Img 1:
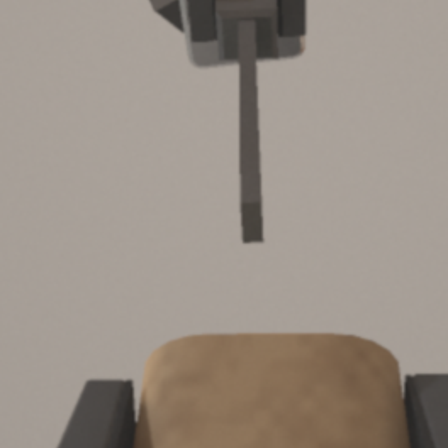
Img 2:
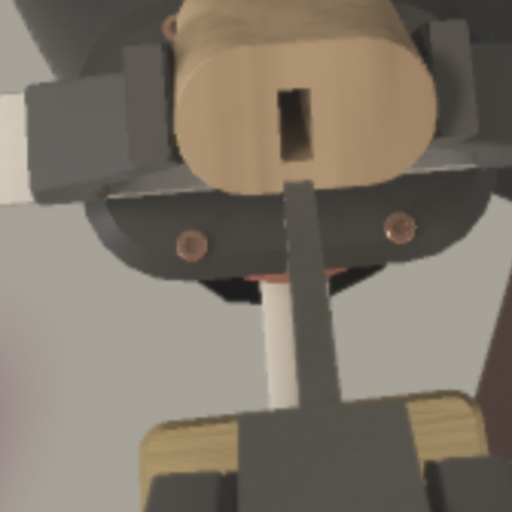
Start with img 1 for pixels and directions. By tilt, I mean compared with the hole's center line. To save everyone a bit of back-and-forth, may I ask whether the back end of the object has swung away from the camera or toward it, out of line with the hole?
Away
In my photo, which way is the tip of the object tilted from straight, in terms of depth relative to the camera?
Toward the camera
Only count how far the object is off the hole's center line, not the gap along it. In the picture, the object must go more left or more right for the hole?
More right
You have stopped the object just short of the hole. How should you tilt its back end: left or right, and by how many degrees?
Right, 2.2°
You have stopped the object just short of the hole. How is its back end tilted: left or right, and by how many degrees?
Left, 2.2°
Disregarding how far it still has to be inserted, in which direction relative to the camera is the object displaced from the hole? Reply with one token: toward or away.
toward
